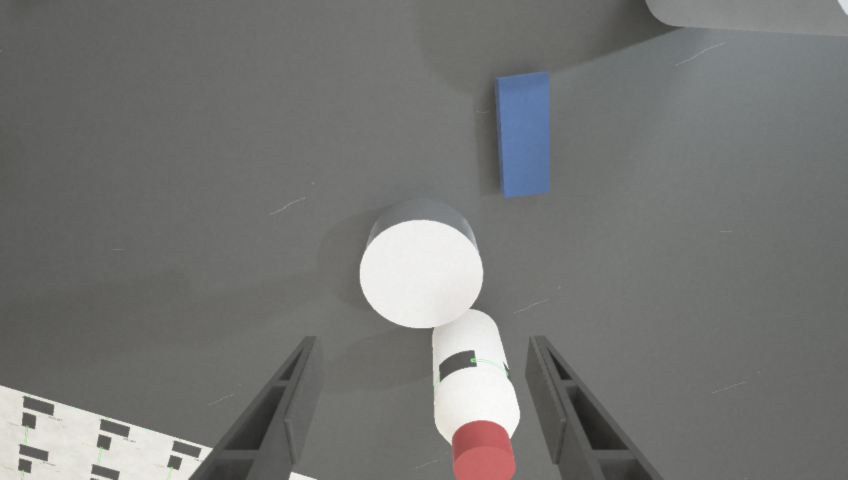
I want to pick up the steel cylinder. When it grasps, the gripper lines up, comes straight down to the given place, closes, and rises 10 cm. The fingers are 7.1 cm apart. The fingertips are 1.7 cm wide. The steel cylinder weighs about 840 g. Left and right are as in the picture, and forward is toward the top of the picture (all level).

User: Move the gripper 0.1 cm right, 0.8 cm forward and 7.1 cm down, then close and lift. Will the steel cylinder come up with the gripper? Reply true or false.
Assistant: false

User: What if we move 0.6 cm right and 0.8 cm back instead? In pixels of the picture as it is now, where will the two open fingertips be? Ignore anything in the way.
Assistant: (342, 373) and (541, 373)

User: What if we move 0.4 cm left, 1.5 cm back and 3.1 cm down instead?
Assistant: (333, 337) and (497, 337)

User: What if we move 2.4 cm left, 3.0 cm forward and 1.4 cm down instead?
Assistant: (255, 262) and (458, 261)

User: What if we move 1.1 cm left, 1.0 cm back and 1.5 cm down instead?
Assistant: (306, 351) and (487, 351)

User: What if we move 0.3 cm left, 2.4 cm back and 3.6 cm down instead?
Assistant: (339, 344) and (495, 344)

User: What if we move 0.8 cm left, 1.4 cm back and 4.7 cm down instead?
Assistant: (331, 312) and (483, 311)

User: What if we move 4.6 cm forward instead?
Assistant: (308, 236) and (542, 236)

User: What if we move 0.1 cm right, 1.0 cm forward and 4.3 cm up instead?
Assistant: (283, 438) and (572, 438)
